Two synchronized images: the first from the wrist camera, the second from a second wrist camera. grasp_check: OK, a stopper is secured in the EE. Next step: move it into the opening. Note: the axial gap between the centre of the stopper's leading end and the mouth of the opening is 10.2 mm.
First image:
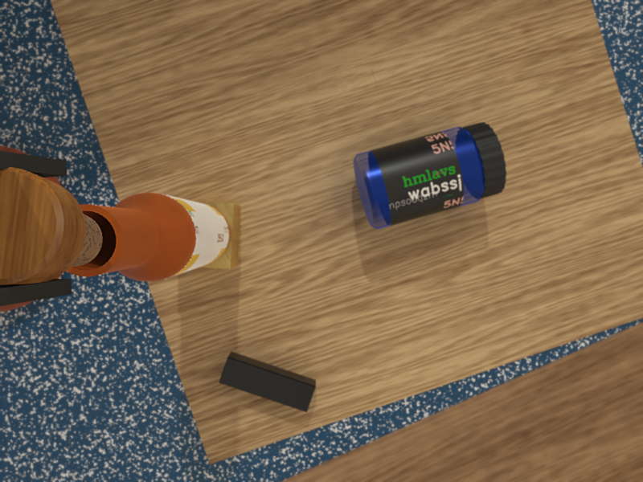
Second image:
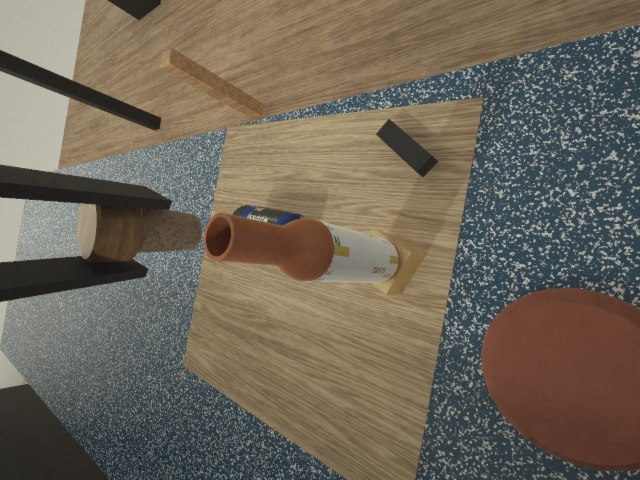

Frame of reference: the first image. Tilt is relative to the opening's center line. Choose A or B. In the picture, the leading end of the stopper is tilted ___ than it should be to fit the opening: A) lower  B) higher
A

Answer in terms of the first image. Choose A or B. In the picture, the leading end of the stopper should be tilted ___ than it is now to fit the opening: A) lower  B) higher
B

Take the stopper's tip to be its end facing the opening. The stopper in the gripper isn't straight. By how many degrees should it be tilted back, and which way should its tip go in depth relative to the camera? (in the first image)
2.4°, tip toward the camera

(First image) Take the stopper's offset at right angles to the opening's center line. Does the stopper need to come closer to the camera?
No.

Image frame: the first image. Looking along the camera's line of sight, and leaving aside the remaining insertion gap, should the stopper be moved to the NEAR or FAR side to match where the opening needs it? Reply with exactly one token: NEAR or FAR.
FAR
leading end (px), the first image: (75, 239)
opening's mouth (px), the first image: (86, 240)
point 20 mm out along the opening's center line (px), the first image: (48, 242)
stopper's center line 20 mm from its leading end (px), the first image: (36, 232)
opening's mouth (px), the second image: (218, 236)
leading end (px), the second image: (192, 232)
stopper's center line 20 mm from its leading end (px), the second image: (135, 228)
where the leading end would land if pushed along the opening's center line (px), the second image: (215, 235)
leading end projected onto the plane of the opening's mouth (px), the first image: (92, 239)
